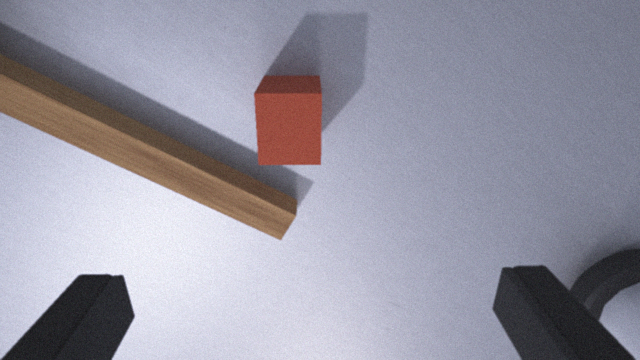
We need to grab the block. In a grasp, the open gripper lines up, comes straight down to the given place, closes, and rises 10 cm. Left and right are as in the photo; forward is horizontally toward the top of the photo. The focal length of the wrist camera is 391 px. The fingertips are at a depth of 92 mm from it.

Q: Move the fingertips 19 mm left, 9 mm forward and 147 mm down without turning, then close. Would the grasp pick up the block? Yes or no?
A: Yes

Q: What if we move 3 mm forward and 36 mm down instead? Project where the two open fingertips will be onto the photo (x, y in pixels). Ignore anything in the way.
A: (176, 208) and (449, 204)

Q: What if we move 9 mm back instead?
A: (139, 324) and (490, 316)
